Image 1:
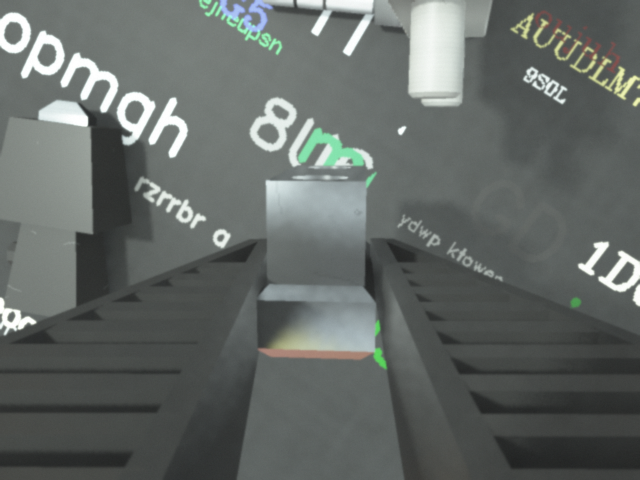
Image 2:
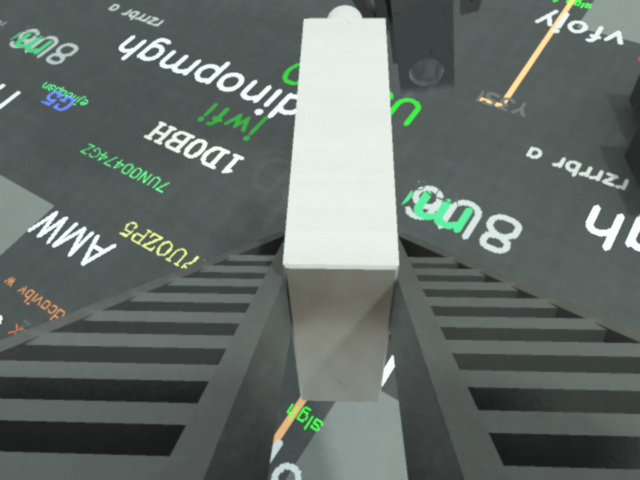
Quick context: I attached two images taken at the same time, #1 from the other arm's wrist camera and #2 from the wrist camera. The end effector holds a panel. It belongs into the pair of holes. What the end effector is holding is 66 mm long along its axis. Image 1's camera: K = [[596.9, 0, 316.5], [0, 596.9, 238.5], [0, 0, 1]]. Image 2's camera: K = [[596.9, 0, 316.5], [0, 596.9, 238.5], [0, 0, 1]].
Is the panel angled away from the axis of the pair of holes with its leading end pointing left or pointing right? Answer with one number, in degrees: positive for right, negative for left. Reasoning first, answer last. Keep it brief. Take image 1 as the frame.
Leading end at (438, 102)
10 mm back along its center line: (441, 36)
If it were straight, that would be at (440, 36)
The difference has a component of 0.2 px right
At about 6.56 px/mm, that's 0.2 / 6.56 = 0.0 mm
Its tail end leans asin(0.0 / 10) = 0° that way
Answer: 0
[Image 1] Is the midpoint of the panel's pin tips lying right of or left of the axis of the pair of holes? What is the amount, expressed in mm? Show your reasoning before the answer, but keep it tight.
Leading end at (438, 102), pair of holes at (324, 171)
Gap along the axis ≈ 11.0 mm
Pushed straight in, it lands at (435, 172)
Its miss has a component of 110.8 px right
Scale that way ≈ 6.23 px/mm
Offset = 110.8 / 6.23 = 17.8 mm
Answer: right, 17.8 mm
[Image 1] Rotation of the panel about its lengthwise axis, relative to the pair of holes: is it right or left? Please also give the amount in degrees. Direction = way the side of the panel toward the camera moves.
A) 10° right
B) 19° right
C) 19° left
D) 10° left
D
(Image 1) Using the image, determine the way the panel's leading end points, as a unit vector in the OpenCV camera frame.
[-0.01, 0.98, 0.18]
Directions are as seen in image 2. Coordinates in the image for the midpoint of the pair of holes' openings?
(423, 25)
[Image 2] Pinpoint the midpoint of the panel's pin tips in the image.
(344, 72)
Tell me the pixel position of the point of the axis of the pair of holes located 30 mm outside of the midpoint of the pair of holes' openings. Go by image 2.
(434, 117)
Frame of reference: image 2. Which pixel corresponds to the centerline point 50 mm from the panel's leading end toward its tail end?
(341, 261)
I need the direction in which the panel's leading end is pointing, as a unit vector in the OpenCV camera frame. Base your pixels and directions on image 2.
[0.04, -0.80, 0.60]
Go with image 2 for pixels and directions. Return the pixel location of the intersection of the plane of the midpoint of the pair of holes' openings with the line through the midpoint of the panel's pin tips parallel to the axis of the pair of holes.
(344, 41)
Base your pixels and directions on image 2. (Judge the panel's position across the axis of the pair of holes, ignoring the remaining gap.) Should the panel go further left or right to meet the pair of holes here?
right
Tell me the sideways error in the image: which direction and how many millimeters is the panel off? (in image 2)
Left, 17.7 mm
